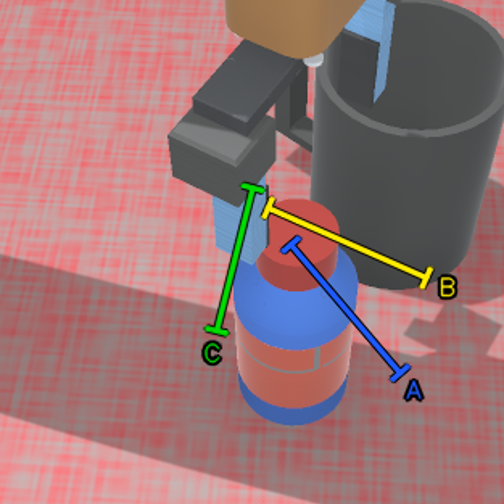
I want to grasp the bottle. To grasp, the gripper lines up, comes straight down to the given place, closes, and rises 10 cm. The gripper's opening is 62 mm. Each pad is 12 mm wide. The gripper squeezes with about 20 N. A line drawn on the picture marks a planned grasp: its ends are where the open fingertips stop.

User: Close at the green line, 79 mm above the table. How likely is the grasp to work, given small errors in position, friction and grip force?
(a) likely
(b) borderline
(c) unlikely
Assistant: c
